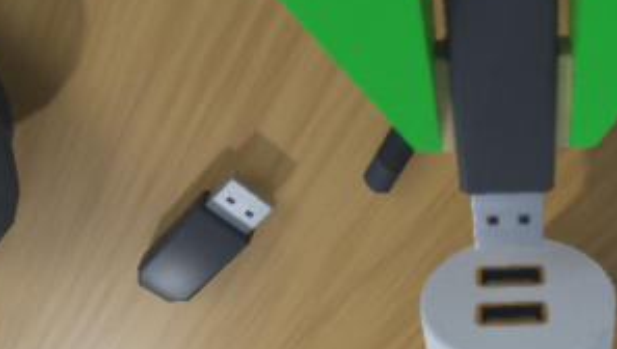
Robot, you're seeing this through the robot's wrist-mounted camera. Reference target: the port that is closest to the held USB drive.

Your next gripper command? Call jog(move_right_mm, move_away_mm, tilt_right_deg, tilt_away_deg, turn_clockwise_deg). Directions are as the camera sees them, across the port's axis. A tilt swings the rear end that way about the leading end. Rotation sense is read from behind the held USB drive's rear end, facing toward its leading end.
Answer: jog(0.0, 0.0, 0, -2, 0)
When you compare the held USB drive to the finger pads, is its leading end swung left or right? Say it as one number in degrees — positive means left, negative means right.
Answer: 0
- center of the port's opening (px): (511, 313)
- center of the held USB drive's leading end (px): (509, 240)
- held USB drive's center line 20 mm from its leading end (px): (505, 134)
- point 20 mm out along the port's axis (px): (508, 229)
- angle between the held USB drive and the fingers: 2°
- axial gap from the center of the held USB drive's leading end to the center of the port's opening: 18 mm
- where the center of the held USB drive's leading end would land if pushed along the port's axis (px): (511, 313)
